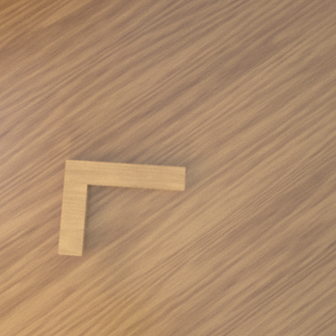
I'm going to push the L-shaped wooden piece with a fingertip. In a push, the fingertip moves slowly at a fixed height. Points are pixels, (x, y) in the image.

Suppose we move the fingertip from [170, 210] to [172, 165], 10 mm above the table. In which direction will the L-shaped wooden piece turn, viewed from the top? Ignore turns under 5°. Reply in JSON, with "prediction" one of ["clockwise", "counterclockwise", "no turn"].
{"prediction": "counterclockwise"}
